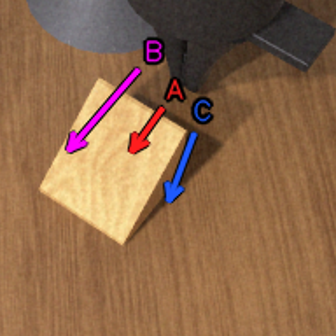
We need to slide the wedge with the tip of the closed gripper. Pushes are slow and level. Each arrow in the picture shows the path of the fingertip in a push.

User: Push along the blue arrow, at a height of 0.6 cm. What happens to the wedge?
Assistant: It slides, and turns clockwise by about 45° (seen from above).
